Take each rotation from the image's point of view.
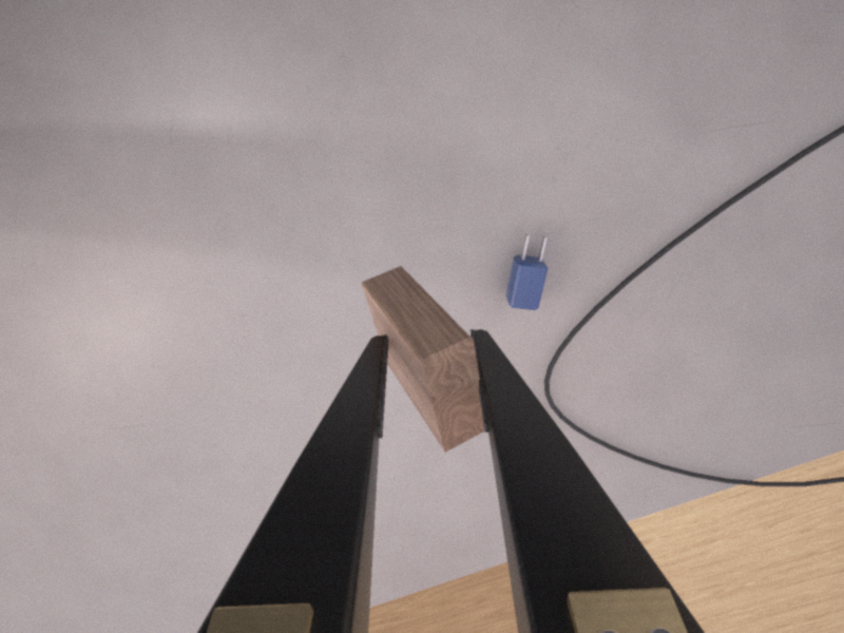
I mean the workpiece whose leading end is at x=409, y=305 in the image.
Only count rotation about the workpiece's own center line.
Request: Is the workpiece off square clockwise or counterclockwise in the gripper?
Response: counterclockwise

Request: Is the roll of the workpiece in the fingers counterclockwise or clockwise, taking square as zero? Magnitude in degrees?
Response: 25 deg counterclockwise
